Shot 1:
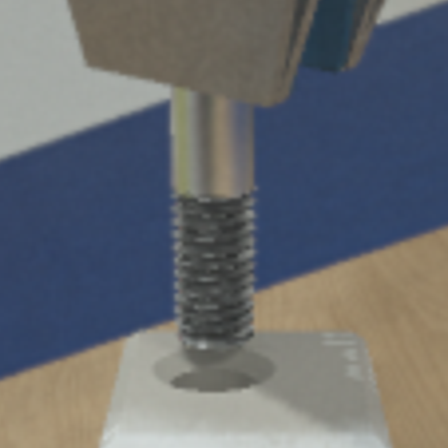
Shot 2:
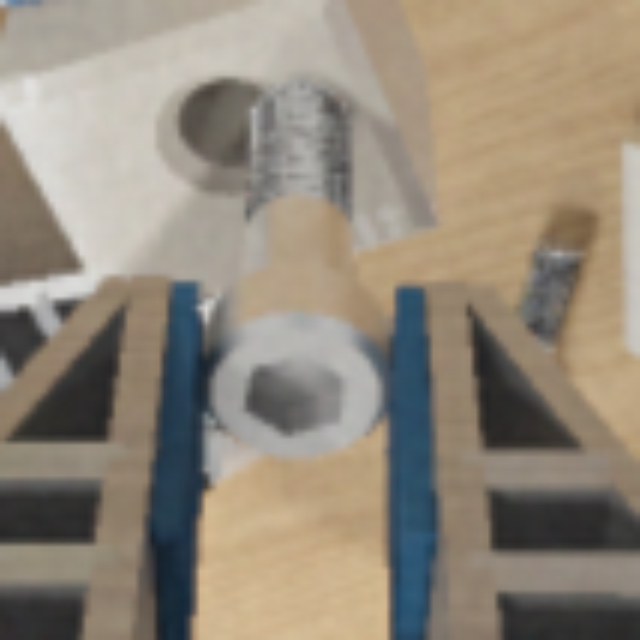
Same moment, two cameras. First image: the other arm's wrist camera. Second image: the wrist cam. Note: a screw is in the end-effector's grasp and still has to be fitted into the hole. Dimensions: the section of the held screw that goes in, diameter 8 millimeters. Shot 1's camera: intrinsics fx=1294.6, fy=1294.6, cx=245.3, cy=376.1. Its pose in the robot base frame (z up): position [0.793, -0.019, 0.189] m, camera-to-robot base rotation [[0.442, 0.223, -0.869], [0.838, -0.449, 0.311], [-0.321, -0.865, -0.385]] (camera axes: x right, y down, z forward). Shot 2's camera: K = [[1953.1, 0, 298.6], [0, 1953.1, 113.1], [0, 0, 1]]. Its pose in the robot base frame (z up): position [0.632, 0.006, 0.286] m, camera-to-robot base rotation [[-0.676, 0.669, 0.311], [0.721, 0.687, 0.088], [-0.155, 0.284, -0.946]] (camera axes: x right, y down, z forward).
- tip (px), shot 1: [215, 337]
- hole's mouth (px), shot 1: [213, 368]
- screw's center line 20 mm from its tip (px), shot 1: [213, 136]
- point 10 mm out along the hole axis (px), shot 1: [212, 267]
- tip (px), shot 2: [301, 120]
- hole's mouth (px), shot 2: [229, 135]
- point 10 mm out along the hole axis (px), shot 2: [224, 211]
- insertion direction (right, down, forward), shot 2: [0.01, -0.55, 0.83]
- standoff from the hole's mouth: 1.0 mm
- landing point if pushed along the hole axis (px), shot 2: [301, 113]
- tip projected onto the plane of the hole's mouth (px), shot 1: [215, 346]
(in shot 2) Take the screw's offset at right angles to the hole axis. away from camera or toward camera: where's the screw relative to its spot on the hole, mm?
toward camera, 2.3 mm
